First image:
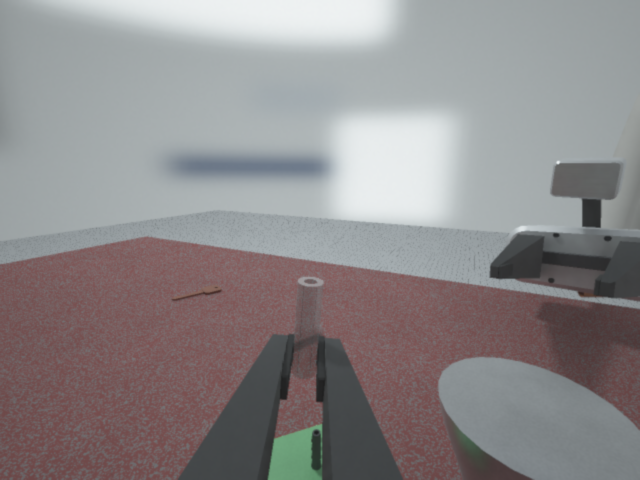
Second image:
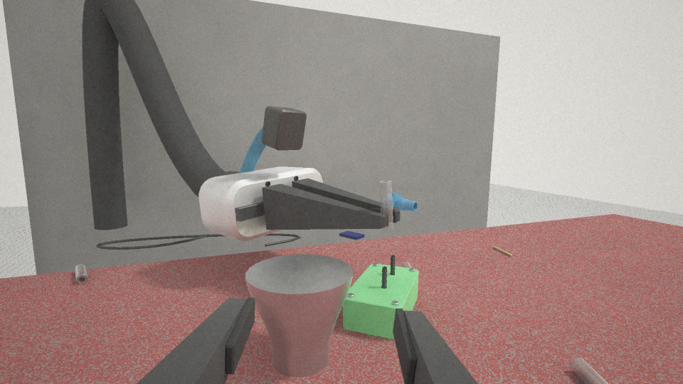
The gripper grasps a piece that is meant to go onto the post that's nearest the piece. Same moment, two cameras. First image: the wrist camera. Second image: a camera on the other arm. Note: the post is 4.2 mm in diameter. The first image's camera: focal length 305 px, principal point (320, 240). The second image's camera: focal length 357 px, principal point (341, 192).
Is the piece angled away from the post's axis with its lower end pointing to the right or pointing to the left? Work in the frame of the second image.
Right
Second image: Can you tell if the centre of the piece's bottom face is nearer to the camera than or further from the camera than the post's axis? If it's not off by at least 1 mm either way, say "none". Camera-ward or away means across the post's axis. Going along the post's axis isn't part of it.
Further
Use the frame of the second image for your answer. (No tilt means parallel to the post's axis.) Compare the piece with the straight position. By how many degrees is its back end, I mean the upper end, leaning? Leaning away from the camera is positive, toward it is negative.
-3°
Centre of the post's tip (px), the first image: (316, 432)
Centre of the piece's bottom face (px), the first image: (303, 371)
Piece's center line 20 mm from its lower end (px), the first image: (307, 322)
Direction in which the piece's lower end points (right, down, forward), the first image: [-0.08, 0.97, 0.24]
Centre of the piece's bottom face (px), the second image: (387, 228)
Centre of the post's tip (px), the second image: (384, 267)
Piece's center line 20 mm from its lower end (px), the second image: (386, 202)
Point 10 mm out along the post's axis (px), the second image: (385, 254)
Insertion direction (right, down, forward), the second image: [-0.01, 0.99, 0.15]
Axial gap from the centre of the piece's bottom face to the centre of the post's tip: 28.4 mm
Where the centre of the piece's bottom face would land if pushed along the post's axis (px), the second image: (386, 264)
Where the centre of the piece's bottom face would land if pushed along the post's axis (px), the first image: (304, 436)
